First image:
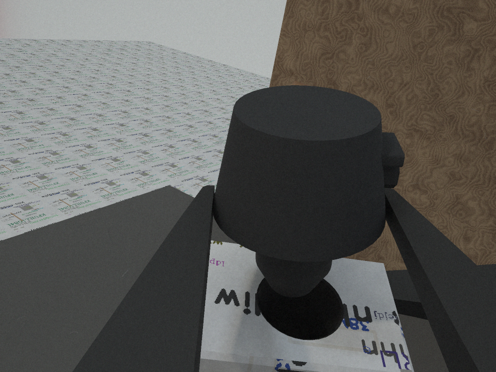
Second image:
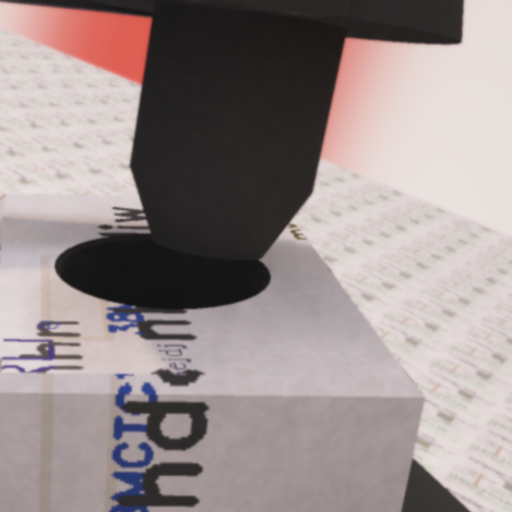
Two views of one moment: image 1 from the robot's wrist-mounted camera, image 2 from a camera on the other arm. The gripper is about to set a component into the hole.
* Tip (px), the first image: [291, 281]
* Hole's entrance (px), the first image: [300, 301]
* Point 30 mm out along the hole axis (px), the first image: [331, 215]
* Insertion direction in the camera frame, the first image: [-0.16, 0.78, 0.60]
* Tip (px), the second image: [207, 247]
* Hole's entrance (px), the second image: [161, 268]
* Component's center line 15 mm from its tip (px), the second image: [233, 105]
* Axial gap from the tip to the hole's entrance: 1.6 mm
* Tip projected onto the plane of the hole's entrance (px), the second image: [206, 261]
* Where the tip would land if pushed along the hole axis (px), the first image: [290, 285]
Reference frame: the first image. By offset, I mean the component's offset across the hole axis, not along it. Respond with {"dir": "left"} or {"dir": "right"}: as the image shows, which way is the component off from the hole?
{"dir": "left"}
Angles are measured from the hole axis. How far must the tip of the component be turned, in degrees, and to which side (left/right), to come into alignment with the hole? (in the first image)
10 degrees, left
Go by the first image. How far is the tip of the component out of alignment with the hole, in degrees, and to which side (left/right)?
10 degrees, right
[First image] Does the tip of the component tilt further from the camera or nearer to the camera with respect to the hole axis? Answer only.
Nearer
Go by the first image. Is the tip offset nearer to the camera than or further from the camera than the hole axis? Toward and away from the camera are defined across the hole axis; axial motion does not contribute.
Further
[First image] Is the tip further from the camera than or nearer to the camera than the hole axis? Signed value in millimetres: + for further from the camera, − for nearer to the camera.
4.2
